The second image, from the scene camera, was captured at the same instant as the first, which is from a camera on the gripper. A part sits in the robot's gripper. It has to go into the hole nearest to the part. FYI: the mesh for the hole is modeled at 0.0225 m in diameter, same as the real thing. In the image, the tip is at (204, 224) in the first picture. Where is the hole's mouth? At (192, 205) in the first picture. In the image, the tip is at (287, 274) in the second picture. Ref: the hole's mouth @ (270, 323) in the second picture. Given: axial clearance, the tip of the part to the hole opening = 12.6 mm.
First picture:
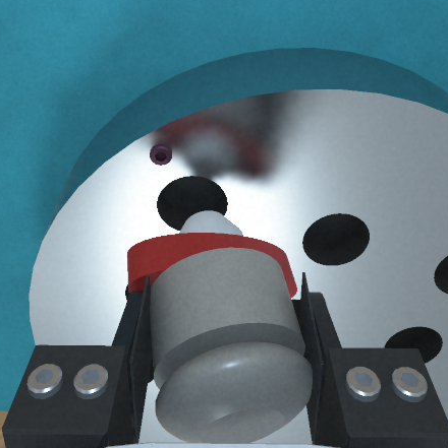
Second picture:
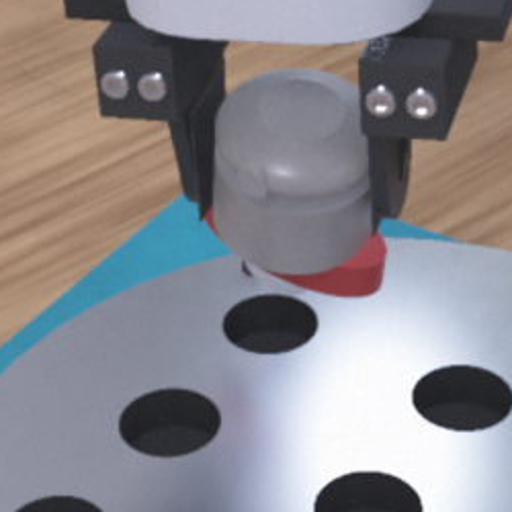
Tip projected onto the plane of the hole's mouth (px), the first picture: (204, 197)
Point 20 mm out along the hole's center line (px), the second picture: (267, 254)
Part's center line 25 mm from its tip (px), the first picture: (219, 304)
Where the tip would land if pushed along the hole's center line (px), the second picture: (289, 318)
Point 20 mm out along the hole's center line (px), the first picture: (191, 250)
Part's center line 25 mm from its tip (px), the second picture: (293, 201)

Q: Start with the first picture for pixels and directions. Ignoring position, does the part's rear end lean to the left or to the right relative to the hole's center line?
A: Right

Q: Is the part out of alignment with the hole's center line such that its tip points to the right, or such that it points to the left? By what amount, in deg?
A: 8 deg left

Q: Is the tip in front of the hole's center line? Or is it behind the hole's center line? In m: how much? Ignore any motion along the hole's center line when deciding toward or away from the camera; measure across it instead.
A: 0.0029 m in front

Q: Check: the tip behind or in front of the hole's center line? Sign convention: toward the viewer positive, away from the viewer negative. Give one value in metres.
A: 0.0029

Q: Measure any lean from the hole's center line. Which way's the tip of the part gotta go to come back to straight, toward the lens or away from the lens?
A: Away

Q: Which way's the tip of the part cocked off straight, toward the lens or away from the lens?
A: Toward
